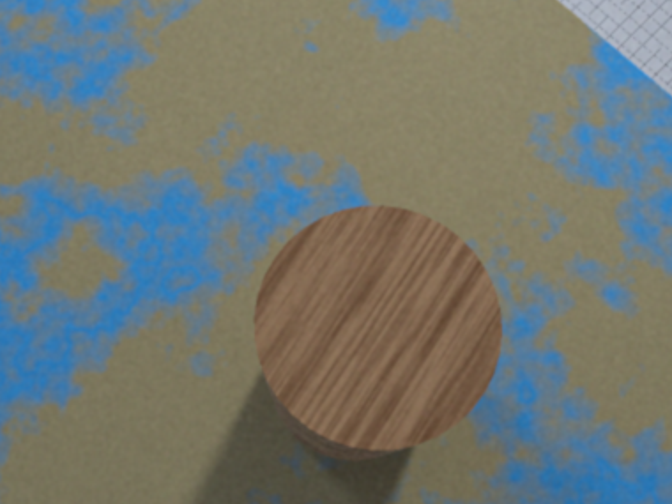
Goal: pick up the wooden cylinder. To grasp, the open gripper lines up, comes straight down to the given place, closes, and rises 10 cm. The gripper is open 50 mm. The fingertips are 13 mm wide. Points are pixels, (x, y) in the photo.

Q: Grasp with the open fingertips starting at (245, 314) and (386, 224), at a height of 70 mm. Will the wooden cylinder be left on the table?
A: Yes
